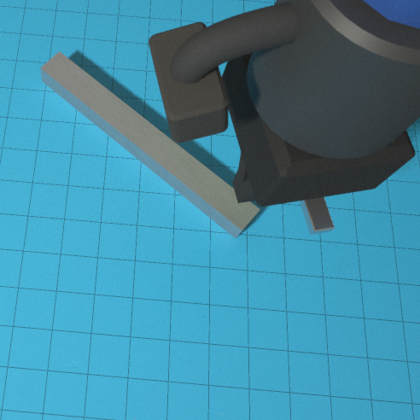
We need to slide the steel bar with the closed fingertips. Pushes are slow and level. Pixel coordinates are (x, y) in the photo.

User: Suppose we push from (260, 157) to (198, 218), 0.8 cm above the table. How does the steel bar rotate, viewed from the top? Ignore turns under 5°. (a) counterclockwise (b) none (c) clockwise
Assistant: c
